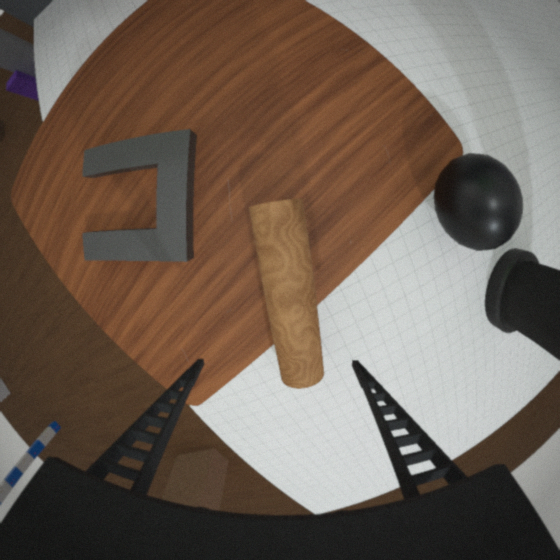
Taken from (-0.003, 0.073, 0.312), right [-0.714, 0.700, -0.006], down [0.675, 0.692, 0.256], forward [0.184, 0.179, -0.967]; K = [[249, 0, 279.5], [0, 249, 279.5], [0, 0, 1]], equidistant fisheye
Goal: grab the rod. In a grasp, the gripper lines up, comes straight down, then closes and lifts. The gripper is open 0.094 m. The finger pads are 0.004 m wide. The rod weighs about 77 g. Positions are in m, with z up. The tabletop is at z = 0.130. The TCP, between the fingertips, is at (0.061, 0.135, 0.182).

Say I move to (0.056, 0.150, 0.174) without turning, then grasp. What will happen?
The fingers miss it, and close on air.
